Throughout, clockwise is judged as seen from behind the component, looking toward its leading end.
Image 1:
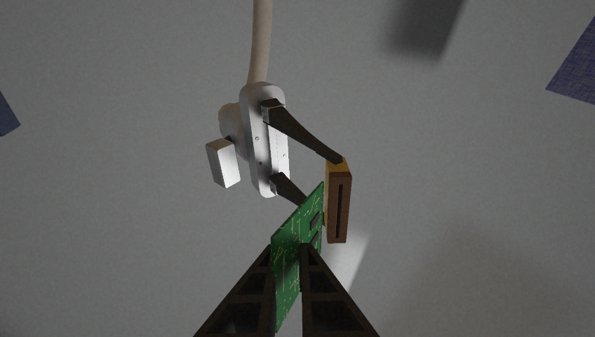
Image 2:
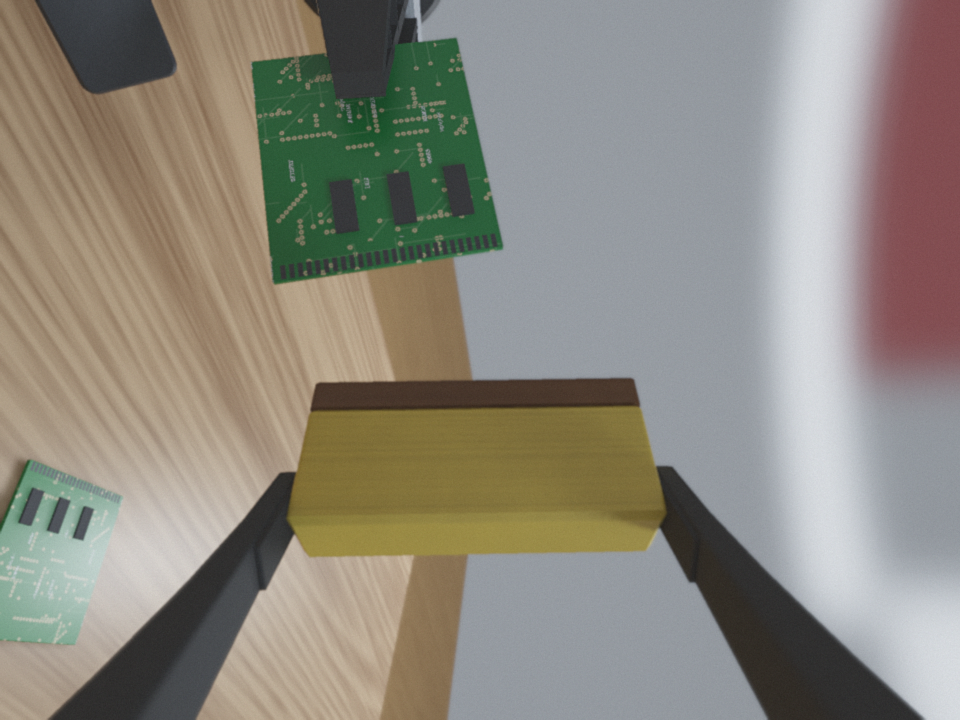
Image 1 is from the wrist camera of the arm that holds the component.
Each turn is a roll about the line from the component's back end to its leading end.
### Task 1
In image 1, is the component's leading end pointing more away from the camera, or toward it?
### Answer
Away
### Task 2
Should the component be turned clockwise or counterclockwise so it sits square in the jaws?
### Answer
Counterclockwise
